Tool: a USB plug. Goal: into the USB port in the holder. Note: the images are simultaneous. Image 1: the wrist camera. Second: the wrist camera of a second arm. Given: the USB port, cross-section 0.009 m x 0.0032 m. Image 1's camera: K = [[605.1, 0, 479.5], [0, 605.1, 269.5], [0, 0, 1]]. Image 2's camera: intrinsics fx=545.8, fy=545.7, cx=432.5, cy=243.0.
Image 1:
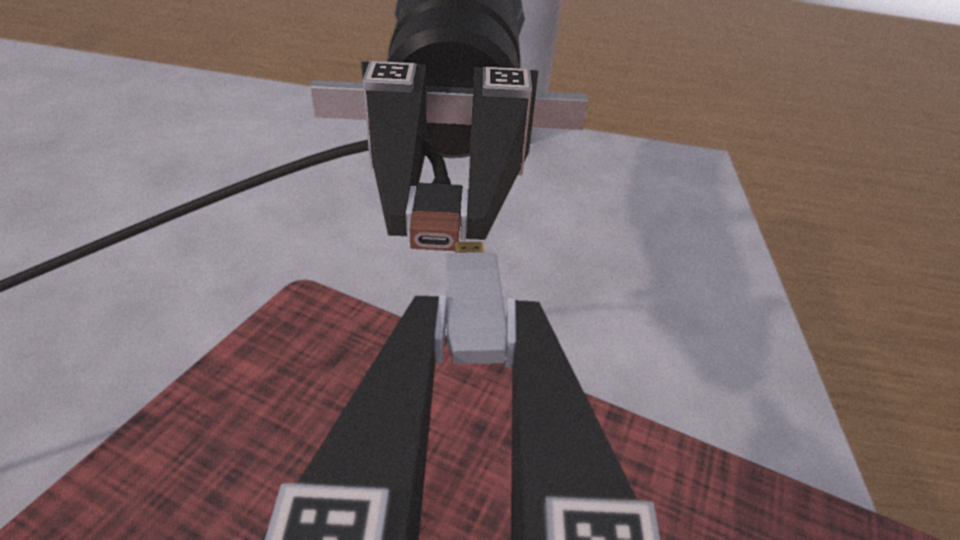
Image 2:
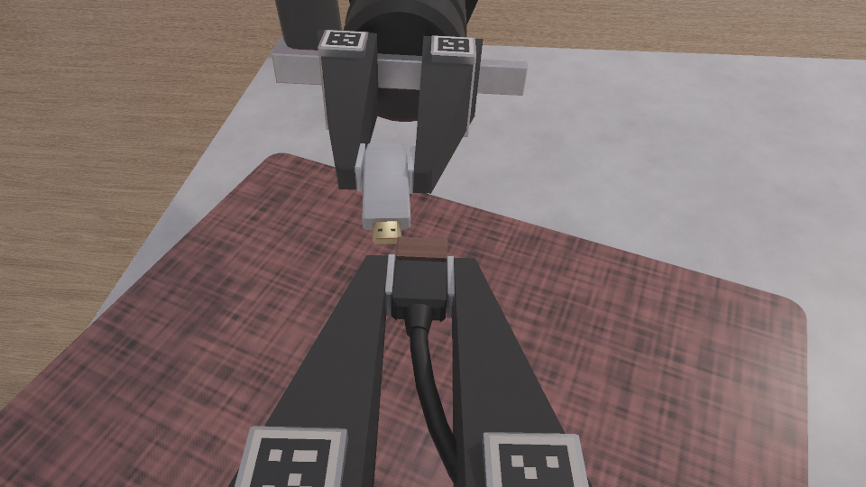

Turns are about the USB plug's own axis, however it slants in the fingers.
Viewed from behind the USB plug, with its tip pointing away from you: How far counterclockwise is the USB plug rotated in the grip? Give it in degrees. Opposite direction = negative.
0
